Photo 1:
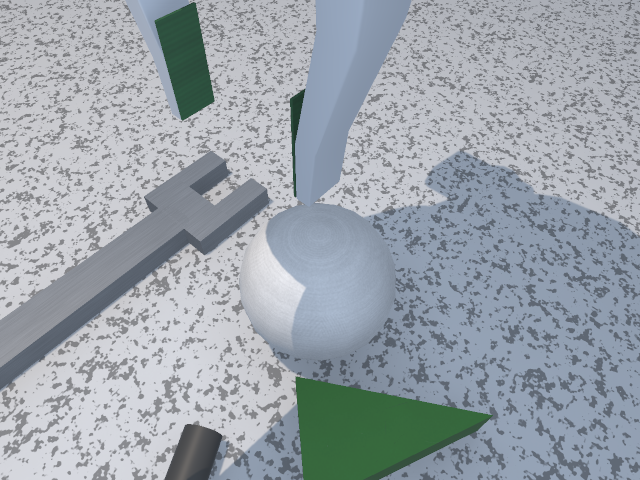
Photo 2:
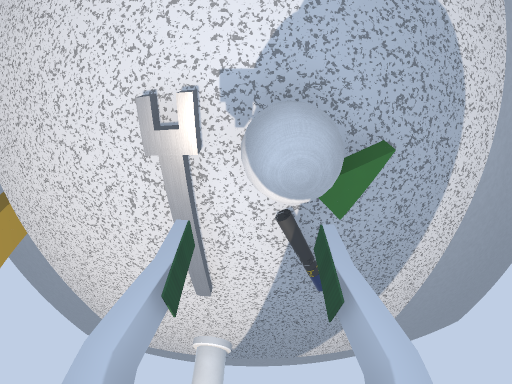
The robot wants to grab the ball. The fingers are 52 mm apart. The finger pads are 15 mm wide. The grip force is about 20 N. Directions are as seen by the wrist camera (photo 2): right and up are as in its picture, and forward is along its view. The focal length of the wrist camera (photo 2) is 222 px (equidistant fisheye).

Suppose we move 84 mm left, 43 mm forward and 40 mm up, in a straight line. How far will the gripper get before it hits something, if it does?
All the way

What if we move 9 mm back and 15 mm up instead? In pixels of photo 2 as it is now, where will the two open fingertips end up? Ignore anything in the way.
[185, 197] and [323, 201]

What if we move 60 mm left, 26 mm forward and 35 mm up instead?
[113, 163] and [191, 163]

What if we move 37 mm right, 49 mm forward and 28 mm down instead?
[272, 262] and [347, 261]

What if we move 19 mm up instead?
[192, 186] and [317, 190]
